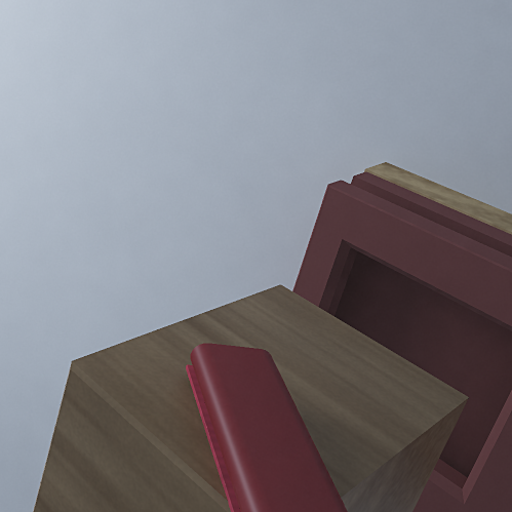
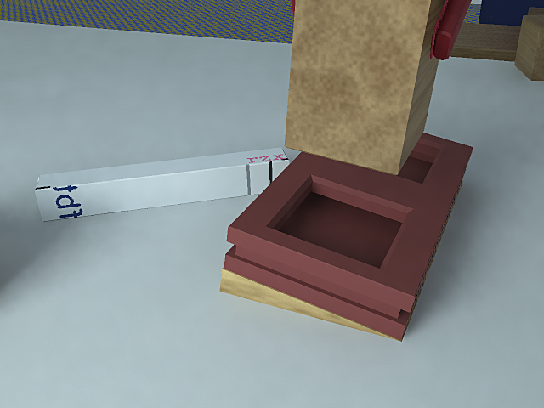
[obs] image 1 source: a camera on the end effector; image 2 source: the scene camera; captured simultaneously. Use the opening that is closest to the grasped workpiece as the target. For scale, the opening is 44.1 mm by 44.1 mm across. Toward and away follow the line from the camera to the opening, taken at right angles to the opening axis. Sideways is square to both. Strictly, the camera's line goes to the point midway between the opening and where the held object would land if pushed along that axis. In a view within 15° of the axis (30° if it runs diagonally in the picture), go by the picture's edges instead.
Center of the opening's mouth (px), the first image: (400, 366)
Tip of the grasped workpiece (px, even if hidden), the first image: (334, 413)
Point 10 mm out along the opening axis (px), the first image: (381, 379)
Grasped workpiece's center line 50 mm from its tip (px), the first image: (195, 500)
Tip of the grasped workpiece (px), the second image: (356, 140)
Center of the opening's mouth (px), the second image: (343, 217)
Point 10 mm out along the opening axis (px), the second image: (348, 196)
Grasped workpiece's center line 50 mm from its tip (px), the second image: (376, 4)
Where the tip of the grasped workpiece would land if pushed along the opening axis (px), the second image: (340, 214)
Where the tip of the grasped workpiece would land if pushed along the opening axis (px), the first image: (406, 363)

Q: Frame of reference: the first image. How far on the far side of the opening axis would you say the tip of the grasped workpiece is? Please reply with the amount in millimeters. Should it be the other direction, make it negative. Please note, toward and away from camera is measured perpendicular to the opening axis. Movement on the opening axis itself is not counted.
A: -2.0

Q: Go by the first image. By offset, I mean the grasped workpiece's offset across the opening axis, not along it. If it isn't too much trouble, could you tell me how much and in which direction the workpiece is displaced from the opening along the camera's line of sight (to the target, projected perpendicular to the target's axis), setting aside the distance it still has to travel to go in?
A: 2.0 mm toward the camera

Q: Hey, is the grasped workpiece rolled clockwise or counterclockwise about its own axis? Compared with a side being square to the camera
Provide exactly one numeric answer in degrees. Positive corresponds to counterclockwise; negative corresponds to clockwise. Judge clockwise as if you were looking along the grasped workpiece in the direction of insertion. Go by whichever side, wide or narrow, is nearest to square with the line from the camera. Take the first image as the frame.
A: 26

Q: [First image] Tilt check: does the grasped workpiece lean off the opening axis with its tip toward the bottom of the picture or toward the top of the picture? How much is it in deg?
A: Down, 1 degree

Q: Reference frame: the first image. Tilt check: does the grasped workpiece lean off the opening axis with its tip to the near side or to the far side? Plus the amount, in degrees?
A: Far side, 4 degrees

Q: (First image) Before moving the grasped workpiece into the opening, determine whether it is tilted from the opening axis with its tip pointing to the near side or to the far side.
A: Far side
